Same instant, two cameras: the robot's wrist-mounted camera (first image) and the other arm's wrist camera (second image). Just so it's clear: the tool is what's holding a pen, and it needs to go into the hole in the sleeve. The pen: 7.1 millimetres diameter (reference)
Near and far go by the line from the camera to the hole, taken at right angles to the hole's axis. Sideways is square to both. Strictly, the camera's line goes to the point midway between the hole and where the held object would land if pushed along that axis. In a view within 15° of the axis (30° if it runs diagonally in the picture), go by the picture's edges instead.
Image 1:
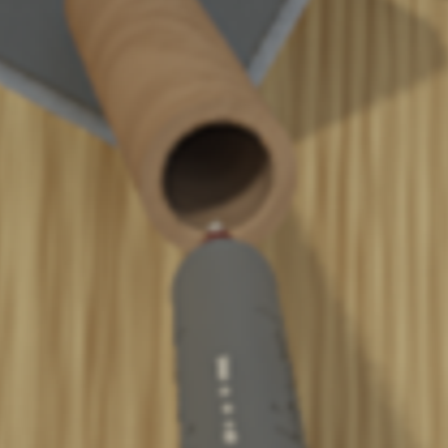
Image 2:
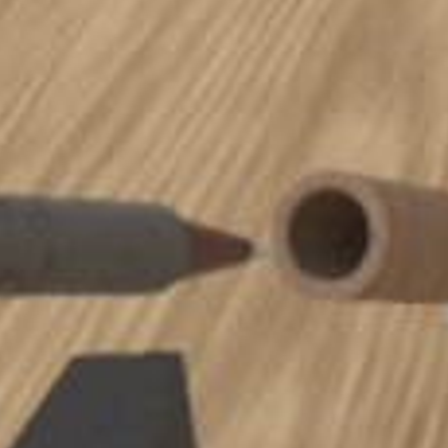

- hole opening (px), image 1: (218, 179)
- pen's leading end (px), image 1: (216, 228)
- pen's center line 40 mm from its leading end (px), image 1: (238, 410)
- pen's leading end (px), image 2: (272, 251)
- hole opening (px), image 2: (327, 235)
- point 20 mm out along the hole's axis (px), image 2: (207, 224)
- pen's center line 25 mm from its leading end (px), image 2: (66, 246)
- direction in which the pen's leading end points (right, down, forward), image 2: [0.48, 0.05, 0.88]
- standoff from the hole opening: 0.83 cm
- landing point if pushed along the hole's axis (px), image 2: (319, 254)
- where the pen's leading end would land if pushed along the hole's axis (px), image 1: (201, 198)
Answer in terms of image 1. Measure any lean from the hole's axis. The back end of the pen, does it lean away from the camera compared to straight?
No
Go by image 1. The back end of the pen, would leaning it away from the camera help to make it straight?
Yes
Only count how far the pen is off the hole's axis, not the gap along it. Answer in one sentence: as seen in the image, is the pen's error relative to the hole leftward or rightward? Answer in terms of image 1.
Its error is leftward.
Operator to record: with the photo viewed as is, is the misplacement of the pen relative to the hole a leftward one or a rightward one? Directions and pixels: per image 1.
Leftward
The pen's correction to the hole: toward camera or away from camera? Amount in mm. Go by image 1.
Toward camera, 0.7 mm.
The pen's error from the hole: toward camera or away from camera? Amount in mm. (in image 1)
Away from camera, 0.7 mm.
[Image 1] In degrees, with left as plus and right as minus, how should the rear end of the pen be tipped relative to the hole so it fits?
-5°
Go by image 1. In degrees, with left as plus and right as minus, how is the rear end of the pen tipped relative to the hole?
+5°
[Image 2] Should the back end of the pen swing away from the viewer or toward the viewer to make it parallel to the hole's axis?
toward
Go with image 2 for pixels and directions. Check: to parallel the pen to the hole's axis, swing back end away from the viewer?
no
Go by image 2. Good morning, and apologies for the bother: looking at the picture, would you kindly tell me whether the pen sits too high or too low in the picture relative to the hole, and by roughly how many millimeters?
Too low, by 1.8 mm
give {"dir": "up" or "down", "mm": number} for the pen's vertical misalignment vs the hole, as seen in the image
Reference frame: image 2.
{"dir": "down", "mm": 1.8}
